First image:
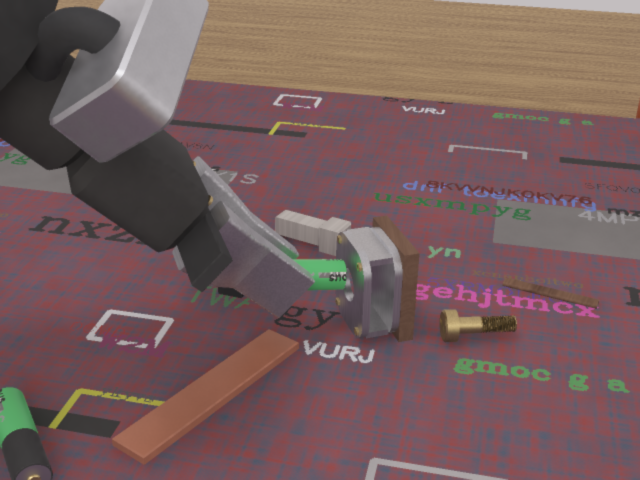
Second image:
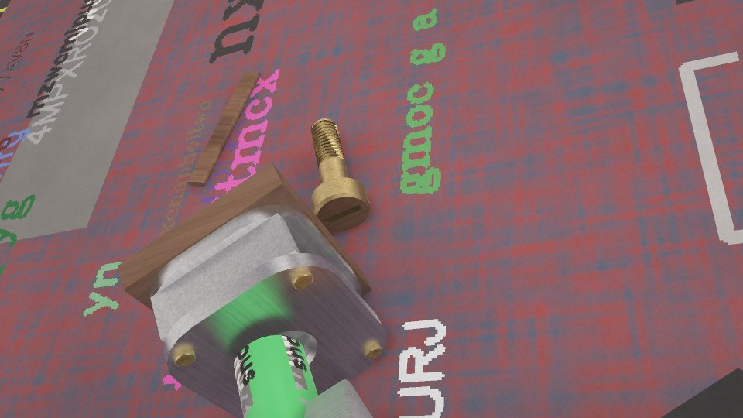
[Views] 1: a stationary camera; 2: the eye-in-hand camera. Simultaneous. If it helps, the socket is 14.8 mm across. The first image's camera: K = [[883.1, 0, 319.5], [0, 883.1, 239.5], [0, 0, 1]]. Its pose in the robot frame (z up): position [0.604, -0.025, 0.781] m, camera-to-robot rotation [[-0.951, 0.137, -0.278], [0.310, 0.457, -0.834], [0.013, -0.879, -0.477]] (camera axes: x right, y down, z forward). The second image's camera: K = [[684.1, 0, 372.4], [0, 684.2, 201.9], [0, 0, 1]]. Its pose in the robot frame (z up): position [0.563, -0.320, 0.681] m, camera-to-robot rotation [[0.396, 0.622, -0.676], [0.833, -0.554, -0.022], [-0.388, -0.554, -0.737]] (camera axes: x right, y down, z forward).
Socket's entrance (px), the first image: [347, 283]
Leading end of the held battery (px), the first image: [342, 274]
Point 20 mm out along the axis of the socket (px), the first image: [307, 290]
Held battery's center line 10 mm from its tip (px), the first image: [321, 274]
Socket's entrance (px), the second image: [279, 358]
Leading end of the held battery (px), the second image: [269, 359]
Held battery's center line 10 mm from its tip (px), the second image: [279, 398]
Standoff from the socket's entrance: 3 mm
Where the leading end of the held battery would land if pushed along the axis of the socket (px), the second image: [265, 349]
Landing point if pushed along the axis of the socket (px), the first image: [347, 273]

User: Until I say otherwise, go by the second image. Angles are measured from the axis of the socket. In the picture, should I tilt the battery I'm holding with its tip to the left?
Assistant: Yes

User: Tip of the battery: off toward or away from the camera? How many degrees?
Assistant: Away, 6°

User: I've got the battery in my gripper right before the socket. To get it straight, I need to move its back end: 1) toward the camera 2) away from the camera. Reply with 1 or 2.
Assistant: 2

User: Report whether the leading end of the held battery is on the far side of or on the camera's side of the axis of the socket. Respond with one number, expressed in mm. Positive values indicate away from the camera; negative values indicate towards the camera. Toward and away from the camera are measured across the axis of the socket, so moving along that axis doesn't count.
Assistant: -5

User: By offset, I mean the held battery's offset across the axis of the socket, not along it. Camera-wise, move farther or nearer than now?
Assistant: Farther
